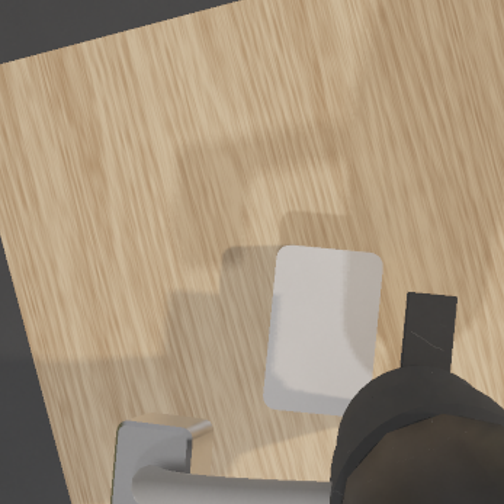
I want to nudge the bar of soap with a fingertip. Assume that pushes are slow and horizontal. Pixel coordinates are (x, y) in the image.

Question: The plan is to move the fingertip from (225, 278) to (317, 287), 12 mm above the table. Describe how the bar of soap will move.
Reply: It slides, and turns clockwise by about 20° (seen from above).
